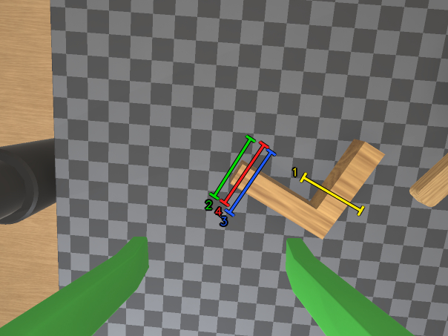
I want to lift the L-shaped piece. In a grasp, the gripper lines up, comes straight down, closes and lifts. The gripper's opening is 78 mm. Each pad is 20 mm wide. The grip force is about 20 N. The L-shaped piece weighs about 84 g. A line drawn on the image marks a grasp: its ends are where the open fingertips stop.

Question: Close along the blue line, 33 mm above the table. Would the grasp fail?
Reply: Yes
